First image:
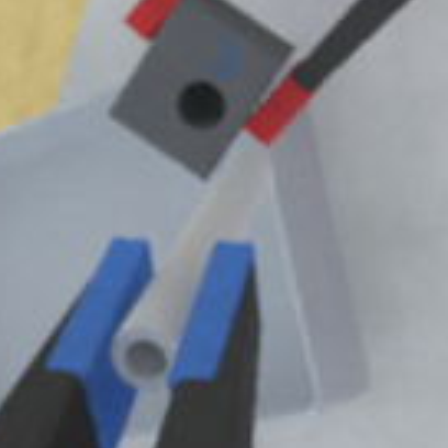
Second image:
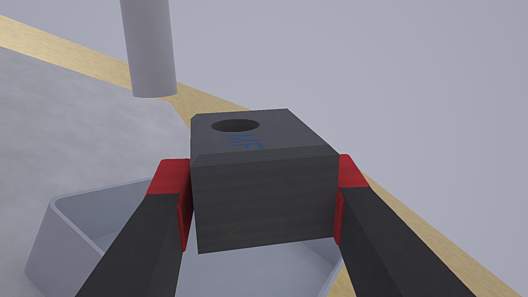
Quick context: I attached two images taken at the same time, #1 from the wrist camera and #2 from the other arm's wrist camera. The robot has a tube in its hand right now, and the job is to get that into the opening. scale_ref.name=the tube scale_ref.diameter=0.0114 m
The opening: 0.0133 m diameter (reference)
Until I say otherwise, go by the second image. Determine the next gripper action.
Move the tube 20.4 mm to the right and 4.7 mm toward the viewer. Then push it straight in.

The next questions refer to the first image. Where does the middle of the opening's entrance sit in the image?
(201, 105)

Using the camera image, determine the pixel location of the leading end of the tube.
(251, 171)

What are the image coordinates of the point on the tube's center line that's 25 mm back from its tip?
(234, 199)

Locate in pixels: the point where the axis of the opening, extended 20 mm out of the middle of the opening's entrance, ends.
(184, 121)

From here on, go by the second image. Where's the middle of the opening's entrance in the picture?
(235, 125)

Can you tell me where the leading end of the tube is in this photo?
(155, 93)

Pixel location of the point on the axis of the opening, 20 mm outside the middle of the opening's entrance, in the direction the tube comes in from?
(232, 48)

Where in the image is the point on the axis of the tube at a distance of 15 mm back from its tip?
(148, 34)

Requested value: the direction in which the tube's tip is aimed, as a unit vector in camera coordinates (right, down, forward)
[0.02, 0.94, 0.33]

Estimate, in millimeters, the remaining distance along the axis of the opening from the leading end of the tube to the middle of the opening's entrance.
8.8 mm

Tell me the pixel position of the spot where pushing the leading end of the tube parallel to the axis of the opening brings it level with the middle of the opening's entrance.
(159, 125)

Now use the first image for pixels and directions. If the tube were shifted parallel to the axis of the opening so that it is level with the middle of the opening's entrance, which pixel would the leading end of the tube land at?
(255, 162)

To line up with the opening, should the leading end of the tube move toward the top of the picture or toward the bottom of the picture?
Up

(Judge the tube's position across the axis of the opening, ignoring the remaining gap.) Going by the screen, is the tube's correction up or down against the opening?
The correction is up on the screen.
